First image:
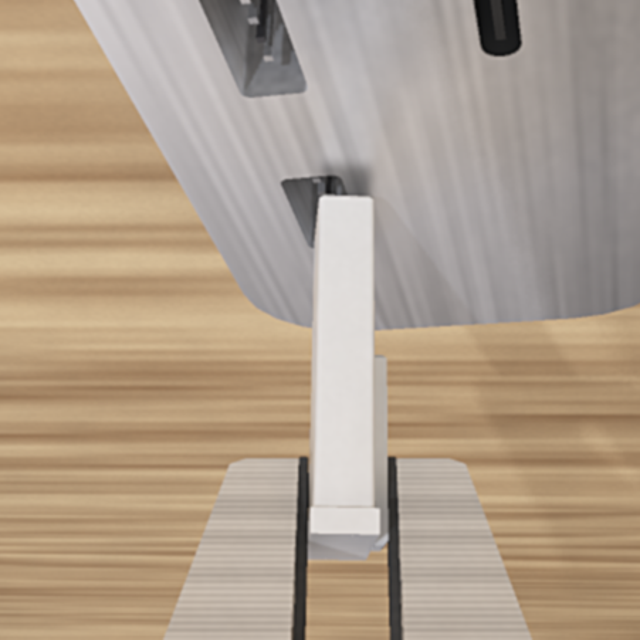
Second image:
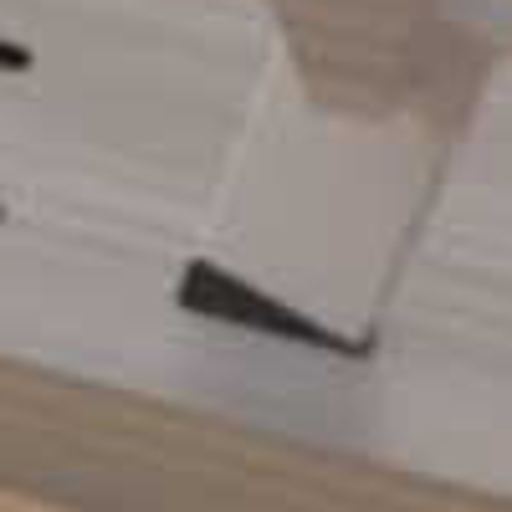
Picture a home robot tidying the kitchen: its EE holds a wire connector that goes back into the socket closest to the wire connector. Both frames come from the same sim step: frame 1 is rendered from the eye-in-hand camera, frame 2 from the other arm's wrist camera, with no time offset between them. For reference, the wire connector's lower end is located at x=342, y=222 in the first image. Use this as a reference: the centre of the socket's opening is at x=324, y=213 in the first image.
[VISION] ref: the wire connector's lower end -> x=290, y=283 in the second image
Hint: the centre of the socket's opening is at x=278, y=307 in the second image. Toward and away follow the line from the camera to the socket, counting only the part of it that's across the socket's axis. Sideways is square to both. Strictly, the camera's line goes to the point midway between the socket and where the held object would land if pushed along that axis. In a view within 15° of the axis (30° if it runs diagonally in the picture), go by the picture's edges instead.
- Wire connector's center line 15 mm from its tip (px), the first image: x=341, y=375
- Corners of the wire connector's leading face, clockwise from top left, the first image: x=319, y=193, x=374, y=195, x=363, y=247, x=313, y=246
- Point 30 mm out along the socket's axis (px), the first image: x=313, y=529
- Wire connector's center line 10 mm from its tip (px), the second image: x=332, y=184
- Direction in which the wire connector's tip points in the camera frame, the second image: [-0.11, 0.73, 0.68]
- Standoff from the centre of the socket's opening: 0.09 cm
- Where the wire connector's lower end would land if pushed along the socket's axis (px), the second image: x=288, y=292
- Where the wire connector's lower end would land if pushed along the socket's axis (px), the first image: x=342, y=214

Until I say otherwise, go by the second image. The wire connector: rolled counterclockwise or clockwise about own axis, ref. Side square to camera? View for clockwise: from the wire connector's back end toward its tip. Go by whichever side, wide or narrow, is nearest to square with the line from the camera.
Clockwise

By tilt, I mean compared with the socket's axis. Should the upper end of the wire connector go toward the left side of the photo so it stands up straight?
Yes

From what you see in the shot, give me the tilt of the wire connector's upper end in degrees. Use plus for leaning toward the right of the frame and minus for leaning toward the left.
6°

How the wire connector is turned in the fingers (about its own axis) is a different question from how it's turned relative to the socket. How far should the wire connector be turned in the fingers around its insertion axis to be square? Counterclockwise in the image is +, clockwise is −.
4°

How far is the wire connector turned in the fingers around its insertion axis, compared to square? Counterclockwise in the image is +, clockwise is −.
-4°

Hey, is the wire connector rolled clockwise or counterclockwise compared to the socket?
Clockwise

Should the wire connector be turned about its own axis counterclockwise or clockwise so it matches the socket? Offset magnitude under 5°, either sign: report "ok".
Counterclockwise

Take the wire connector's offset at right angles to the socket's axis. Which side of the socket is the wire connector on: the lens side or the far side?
the far side

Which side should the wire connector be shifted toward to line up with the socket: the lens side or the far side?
the lens side

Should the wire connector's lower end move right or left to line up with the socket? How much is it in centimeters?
0.04 cm left

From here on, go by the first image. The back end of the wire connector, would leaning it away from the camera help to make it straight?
No

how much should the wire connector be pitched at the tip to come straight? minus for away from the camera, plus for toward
-6°
